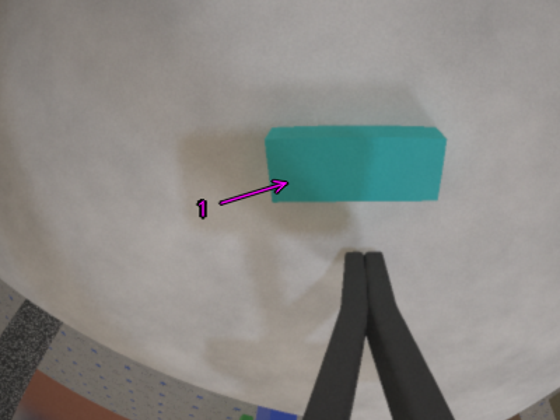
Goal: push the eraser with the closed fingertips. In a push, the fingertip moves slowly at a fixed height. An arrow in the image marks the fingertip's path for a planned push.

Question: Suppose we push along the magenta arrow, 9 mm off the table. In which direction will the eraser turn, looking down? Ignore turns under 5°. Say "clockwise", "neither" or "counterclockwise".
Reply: neither
